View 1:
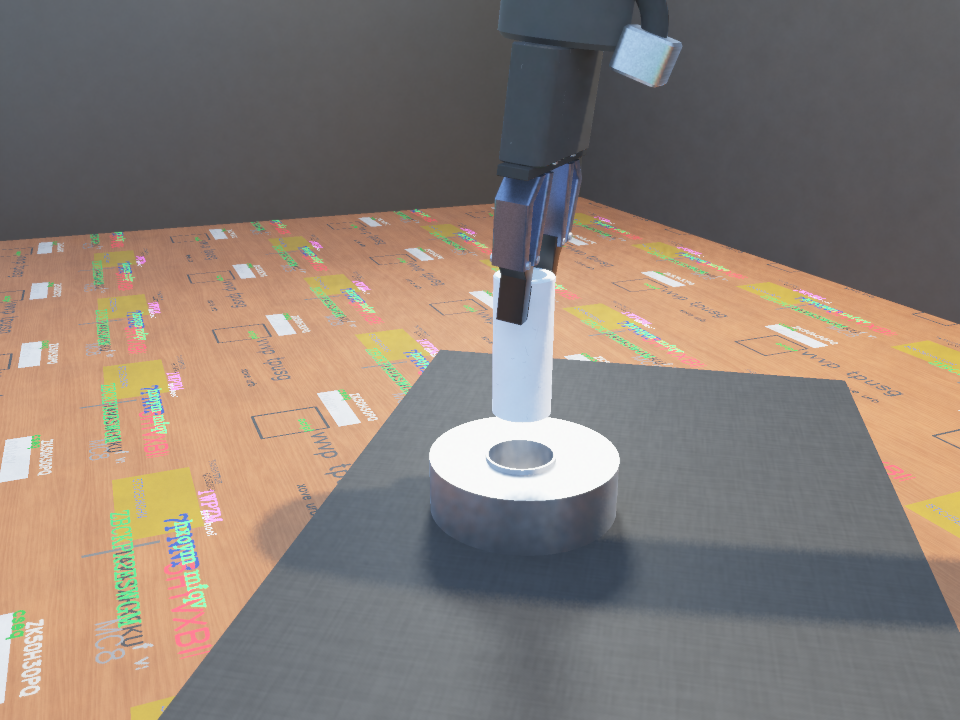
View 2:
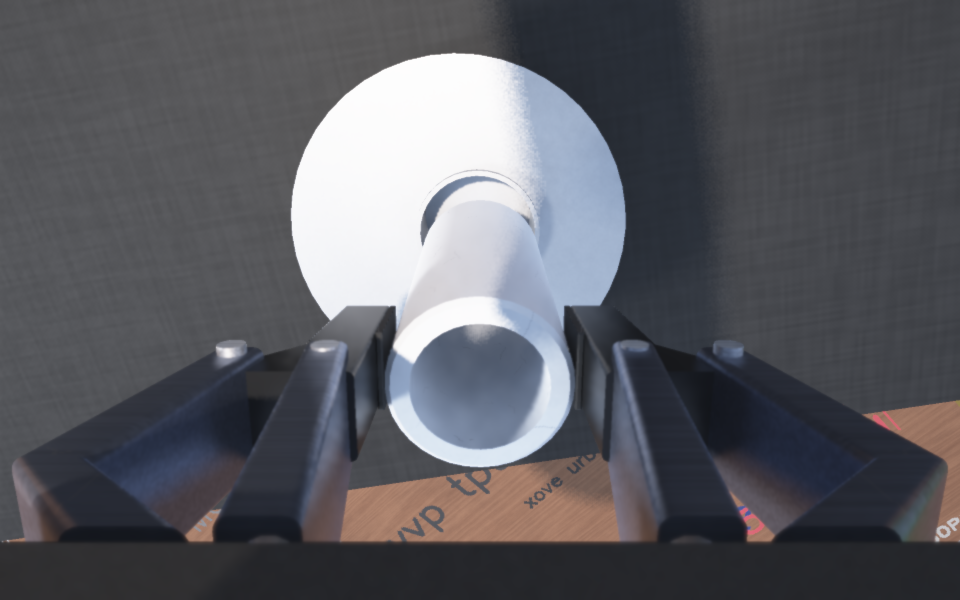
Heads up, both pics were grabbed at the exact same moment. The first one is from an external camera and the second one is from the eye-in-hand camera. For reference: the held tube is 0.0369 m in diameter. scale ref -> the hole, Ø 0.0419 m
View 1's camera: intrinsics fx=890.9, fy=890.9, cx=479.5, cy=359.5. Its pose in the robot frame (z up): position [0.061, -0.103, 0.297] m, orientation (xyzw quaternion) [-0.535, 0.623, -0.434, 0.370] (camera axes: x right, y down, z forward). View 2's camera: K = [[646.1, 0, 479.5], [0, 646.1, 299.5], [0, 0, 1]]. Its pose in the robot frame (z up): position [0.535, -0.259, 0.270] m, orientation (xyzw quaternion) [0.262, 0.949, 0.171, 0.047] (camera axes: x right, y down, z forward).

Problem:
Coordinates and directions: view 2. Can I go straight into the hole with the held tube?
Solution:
Yes. It's lined up and straight, so guide it straight in.
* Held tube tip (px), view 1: [521, 410]
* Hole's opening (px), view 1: [520, 453]
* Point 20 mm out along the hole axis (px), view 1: [521, 425]
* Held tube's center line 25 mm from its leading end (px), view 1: [522, 373]
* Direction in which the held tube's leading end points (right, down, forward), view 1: [0.00, 0.94, 0.35]
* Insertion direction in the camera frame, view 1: [0.00, 0.94, 0.35]
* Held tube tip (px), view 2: [480, 257]
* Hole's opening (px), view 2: [477, 233]
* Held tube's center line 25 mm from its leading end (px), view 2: [480, 282]
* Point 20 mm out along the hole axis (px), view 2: [477, 248]
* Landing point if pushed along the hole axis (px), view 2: [480, 232]
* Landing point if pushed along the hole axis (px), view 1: [520, 454]

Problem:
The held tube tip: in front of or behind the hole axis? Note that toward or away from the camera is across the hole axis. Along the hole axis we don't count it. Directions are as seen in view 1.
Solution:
In front
